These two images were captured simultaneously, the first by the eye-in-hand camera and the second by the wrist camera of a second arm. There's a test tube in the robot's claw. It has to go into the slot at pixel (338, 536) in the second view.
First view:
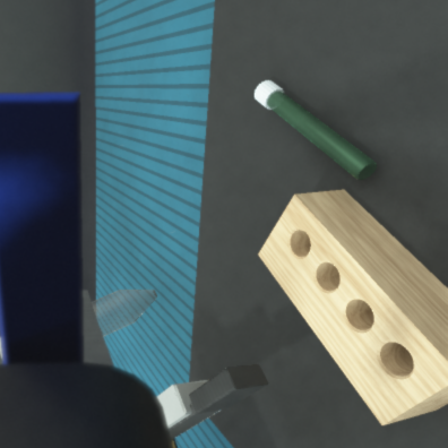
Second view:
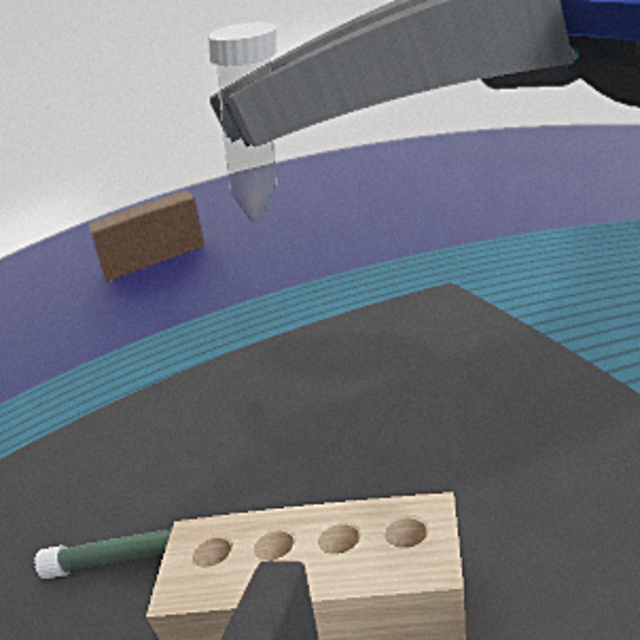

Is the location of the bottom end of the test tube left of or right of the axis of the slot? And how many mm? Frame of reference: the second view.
left, 4.0 mm
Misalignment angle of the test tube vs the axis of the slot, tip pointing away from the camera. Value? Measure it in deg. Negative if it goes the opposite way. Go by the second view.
17
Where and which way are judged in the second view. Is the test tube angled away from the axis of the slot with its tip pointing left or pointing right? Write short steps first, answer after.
Tip at (256, 220)
30 mm back along its center line: (246, 103)
If it were straight, that would be at (236, 97)
The difference has a component of 8.9 px right
At about 4.93 px/mm, that's 8.9 / 4.93 = 1.8 mm
Its rear end leans asin(1.8 / 30) = 3° that way, so its tip points left
So: left
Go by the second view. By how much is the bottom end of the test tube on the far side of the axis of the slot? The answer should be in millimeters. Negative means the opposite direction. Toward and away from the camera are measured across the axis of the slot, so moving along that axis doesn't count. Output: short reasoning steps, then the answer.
The second view: tip at (256, 220), slot at (338, 536)
The first view: tip at (155, 293), slot at (357, 315)
Let g be the gap along the axis, d the offset away from the second view's camera, and s the offset to the right in the second view
s ≈ -4.0 mm
In the second view it looks 76.1 mm out along the axis: 0.74 g + 0.67 d + 0.01 s = 76.1
In the first view it looks 46.8 mm out along the axis: 0.69 g - 0.56 d - 0.45 s = 46.8
Solving: g = 83.0 mm, d = 21.9 mm
So: 21.9
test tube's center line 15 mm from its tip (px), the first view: (108, 314)
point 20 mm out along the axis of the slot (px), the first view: (313, 323)
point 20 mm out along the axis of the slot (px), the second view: (325, 480)
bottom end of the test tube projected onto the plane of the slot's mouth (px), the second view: (312, 491)
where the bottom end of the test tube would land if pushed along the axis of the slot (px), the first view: (375, 259)
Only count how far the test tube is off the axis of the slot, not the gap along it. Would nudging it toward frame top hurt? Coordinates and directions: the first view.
Yes
